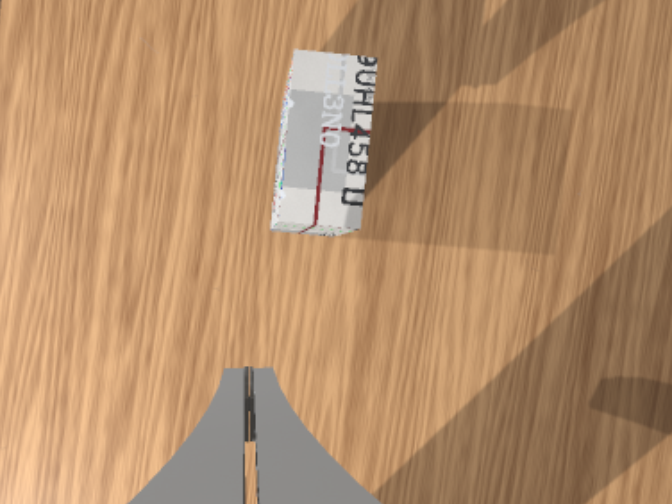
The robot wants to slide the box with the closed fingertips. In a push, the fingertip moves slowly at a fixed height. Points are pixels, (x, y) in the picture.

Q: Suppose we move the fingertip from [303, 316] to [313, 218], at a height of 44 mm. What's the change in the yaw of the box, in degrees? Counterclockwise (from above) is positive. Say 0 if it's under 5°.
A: 0

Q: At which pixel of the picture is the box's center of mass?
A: [316, 156]

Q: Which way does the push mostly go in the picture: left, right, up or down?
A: up
